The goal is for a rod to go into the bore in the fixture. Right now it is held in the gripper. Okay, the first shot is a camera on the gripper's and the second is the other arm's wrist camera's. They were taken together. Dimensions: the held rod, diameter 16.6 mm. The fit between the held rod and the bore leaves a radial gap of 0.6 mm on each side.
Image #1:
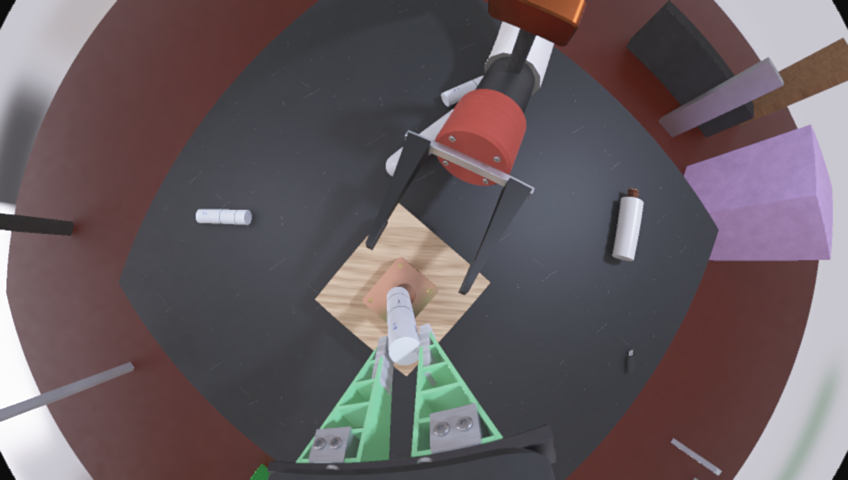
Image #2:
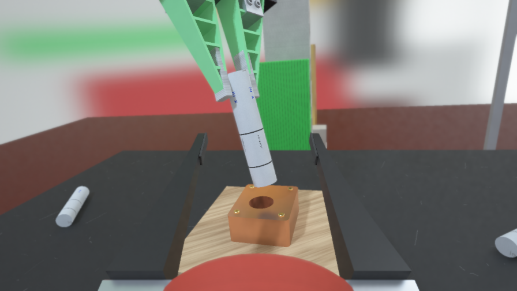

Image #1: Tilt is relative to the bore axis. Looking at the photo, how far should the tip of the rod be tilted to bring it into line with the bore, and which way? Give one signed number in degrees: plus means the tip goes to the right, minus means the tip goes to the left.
5.7°
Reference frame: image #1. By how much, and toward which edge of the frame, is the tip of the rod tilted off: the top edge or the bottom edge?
12.0° toward the top edge
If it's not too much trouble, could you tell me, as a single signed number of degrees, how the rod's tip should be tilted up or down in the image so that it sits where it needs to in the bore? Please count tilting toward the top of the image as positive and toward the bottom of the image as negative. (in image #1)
-12.0°
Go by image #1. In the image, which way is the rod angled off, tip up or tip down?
Tip up
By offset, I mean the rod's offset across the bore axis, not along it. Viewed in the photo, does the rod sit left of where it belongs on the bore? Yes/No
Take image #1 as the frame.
Yes
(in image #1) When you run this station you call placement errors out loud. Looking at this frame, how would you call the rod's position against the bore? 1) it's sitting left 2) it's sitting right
1
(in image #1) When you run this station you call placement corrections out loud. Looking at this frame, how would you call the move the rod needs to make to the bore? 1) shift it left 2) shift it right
2
